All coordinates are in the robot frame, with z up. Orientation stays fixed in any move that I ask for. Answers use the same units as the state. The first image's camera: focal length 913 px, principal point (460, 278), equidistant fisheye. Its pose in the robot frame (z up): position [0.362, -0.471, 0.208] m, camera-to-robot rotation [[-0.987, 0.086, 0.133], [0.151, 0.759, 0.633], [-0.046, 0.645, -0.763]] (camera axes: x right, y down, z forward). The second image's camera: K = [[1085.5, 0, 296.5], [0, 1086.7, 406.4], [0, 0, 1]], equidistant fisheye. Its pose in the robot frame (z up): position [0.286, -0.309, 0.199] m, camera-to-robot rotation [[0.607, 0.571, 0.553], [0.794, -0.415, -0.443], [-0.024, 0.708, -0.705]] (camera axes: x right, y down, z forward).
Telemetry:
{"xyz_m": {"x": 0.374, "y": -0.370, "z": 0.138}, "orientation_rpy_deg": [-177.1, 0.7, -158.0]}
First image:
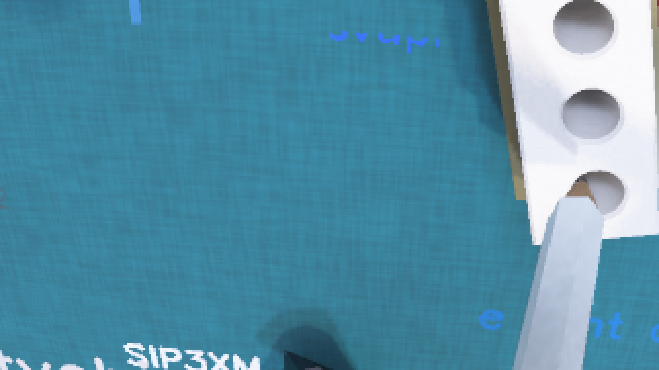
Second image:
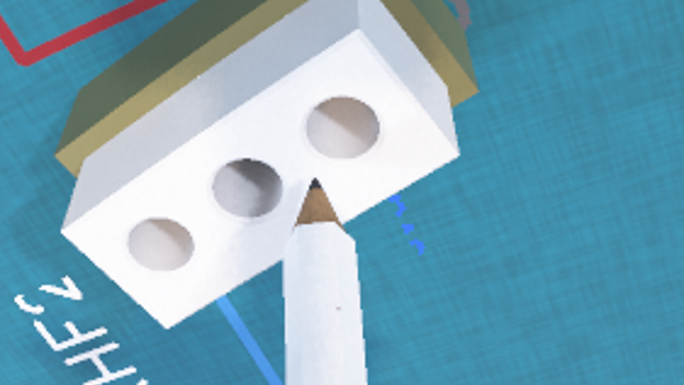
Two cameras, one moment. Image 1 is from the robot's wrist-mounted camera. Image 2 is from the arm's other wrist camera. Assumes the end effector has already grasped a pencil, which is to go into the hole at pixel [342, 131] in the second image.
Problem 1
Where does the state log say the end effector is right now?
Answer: {"x": 0.374, "y": -0.370, "z": 0.138}
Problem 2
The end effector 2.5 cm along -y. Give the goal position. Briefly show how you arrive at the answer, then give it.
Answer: Now at {"x": 0.374, "y": -0.370, "z": 0.138}
Move by {"x": 0.000, "y": -0.025, "z": 0.000}
x: 0.374 + 0.000 = 0.374
y: -0.370 - 0.025 = -0.395
z: 0.138 + 0.000 = 0.138
=> {"x": 0.374, "y": -0.395, "z": 0.138}
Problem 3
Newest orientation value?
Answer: [-177.1, 0.7, -158.0]
